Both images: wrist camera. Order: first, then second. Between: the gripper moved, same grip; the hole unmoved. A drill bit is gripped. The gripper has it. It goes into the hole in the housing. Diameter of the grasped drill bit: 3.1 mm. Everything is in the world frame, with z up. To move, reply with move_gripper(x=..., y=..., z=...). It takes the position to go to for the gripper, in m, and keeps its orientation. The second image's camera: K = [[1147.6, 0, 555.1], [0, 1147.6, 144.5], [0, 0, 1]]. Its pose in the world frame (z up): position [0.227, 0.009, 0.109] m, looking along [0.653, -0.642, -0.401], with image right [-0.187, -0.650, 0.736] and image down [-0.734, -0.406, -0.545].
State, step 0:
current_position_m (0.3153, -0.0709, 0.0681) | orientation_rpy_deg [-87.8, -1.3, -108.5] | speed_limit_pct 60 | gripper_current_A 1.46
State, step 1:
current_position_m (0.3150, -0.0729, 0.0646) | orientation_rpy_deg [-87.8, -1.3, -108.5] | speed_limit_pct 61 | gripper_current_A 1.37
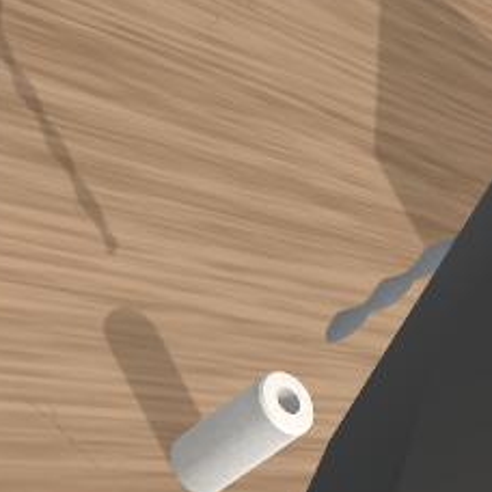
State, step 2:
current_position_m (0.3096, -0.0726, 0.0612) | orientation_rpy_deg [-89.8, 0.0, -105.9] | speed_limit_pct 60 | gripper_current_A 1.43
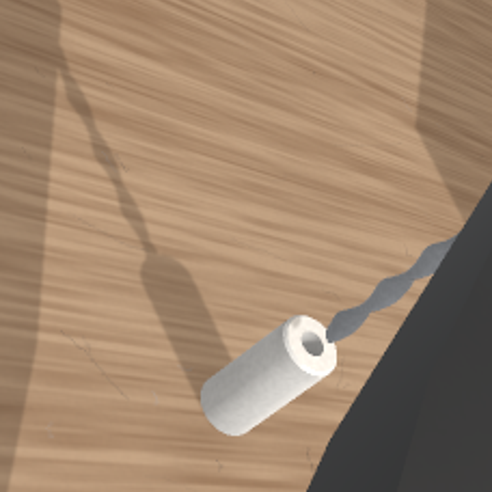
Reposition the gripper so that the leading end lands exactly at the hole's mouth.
move_gripper(x=0.3103, y=-0.0729, z=0.0575)

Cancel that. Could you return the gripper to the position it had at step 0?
move_gripper(x=0.3153, y=-0.0709, z=0.0681)

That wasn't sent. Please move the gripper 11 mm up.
move_gripper(x=0.3096, y=-0.0726, z=0.0722)
